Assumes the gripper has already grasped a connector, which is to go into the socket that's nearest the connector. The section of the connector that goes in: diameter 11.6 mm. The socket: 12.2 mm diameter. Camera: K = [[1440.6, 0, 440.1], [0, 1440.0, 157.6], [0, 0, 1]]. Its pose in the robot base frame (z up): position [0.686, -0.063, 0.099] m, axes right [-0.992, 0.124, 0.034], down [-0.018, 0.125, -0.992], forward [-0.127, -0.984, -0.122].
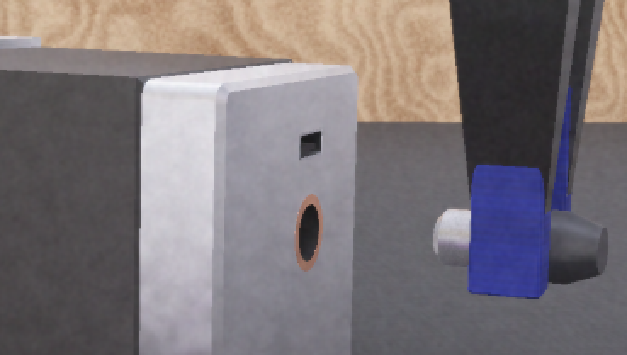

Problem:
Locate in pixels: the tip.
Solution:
(439, 235)
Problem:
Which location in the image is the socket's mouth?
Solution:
(309, 232)
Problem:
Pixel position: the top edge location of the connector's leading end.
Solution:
(441, 216)
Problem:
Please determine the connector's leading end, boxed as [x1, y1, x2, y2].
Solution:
[433, 216, 446, 255]
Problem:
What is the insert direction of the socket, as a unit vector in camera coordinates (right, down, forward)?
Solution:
[-0.96, -0.07, 0.27]
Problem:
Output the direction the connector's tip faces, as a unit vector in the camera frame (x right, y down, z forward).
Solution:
[-0.94, -0.07, 0.33]
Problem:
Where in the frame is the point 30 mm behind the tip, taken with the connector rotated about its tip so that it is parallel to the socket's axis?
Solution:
(583, 247)
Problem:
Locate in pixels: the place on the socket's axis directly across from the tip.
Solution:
(440, 243)
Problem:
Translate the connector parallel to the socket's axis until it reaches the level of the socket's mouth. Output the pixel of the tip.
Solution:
(308, 225)
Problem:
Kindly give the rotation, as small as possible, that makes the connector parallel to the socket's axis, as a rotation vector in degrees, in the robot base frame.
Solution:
[0, 0, 4]
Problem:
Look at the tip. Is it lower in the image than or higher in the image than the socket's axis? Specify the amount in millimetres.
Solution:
Higher, 1.6 mm
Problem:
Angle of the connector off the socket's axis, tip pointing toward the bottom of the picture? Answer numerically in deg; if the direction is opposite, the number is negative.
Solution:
-1
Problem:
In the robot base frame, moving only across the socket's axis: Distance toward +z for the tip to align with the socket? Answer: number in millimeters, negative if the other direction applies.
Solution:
-1.7
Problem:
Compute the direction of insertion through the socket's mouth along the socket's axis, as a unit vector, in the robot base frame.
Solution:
[0.92, -0.39, 0.00]
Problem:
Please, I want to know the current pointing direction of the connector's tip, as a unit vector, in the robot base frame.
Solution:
[0.89, -0.45, 0.00]
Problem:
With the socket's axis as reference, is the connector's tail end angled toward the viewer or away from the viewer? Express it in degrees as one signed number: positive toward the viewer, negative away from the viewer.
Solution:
4
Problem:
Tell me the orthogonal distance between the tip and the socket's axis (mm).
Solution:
1.9 mm
